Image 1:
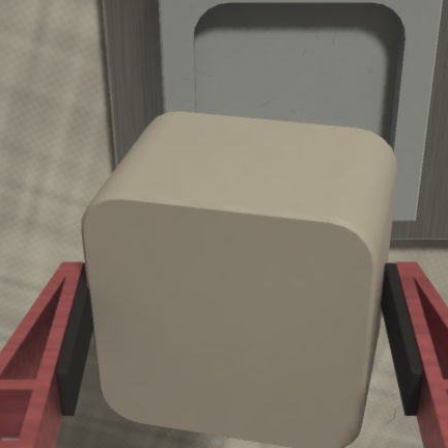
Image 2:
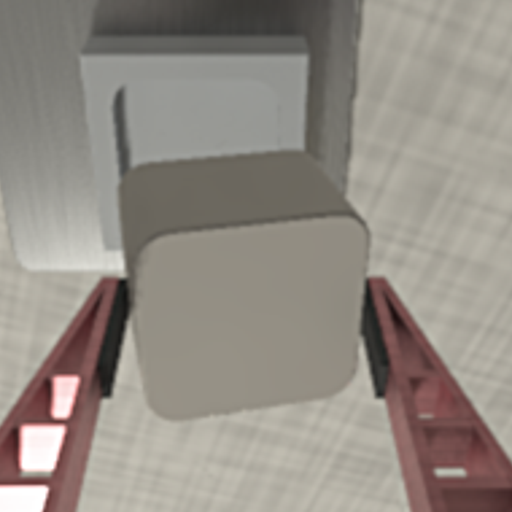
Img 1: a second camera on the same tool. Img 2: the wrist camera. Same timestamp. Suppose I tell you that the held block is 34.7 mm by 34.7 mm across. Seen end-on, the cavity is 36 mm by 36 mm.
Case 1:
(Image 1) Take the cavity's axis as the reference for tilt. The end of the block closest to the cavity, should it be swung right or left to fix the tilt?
It should be swung left.
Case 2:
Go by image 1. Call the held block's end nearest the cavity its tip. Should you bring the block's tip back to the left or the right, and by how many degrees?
The left, 13°
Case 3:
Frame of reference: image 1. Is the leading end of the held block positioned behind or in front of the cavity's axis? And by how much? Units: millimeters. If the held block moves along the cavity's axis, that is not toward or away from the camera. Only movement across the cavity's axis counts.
behind, 1 mm
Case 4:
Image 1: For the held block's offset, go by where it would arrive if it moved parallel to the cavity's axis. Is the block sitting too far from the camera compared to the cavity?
Yes
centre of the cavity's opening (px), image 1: (296, 105)
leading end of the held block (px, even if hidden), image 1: (266, 233)
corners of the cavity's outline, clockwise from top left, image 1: (192, 2), (409, 2), (389, 196), (197, 196)
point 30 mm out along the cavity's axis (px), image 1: (306, 183)
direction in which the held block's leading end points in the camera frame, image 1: [0.23, -0.56, 0.80]
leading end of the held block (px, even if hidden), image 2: (222, 247)
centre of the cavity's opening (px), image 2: (198, 160)
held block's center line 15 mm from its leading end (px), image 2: (241, 292)
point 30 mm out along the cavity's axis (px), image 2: (190, 223)
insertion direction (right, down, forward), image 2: [0.00, -0.57, 0.82]
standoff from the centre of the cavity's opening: 42 mm
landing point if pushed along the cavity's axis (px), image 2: (226, 153)
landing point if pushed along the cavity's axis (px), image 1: (260, 114)
